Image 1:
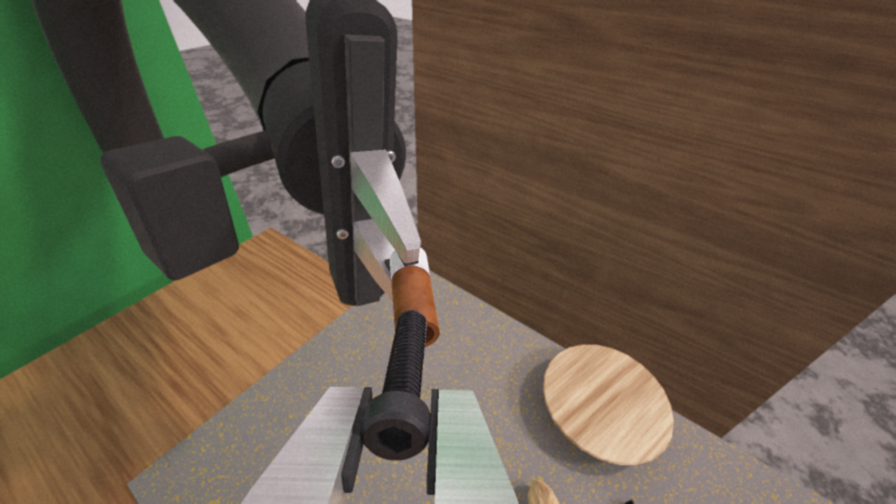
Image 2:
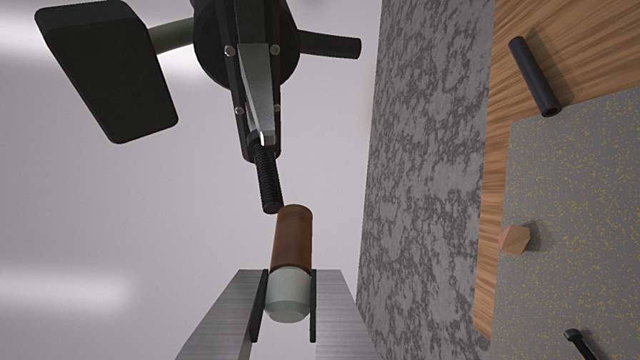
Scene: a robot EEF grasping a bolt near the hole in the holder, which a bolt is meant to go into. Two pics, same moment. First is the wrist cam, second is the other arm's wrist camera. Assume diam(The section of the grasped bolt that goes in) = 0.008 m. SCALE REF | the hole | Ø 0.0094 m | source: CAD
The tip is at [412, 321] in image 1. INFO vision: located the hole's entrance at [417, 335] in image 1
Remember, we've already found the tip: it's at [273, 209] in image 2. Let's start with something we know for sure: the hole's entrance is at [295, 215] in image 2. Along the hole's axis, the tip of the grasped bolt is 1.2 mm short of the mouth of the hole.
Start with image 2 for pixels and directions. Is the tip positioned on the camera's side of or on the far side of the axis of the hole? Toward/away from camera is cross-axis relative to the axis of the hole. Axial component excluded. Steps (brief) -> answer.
Image 2: tip at [273, 209], hole at [295, 215]
Image 1: tip at [412, 321], hole at [417, 335]
Let g be the gap along the axis, d the offset away from image 2's camera, and s the offset to the right in image 2
s ≈ -7.8 mm
In image 2 it looks 1.8 mm out along the axis: 0.77 g - 0.63 d - 0.03 s = 1.8
In image 1 it looks -1.0 mm across the axis (right is positive): 1.0 d = -1.0
Solving: g = 1.2 mm, d = -1.0 mm
Answer: Camera's side
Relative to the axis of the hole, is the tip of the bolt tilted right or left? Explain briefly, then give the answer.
Tip at [273, 209]
20 mm back along its center line: [266, 166]
If it were straight, that would be at [279, 171]
The difference has a component of 13.4 px left
At about 2.52 px/mm, that's 13.4 / 2.52 = 5.3 mm
Its back end leans asin(5.3 / 20) = 15° that way, so its tip points right
Answer: Right
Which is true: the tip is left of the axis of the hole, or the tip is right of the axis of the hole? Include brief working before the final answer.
Tip at [273, 209], hole at [295, 215]
Gap along the axis ≈ 1.2 mm
Pushed straight in, it lands at [273, 211]
Its miss has a component of 22.1 px left
Scale that way ≈ 2.84 px/mm
Offset = 22.1 / 2.84 = 7.8 mm
Answer: Left
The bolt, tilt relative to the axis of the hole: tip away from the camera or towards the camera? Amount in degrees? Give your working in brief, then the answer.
Tip at [273, 209]
20 mm back along its center line: [266, 166]
If it were straight, that would be at [279, 171]
The difference has a component of 5.6 px towards the camera
At about 1.86 px/mm, that's 5.6 / 1.86 = 3.0 mm
Its back end leans asin(3.0 / 20) = 9° that way, so its tip points away from the camera
Answer: 9 degrees away
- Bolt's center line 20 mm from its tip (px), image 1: [404, 375]
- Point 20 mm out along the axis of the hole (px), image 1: [426, 402]
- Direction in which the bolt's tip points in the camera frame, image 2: [0.24, 0.79, -0.56]
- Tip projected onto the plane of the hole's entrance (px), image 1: [411, 318]
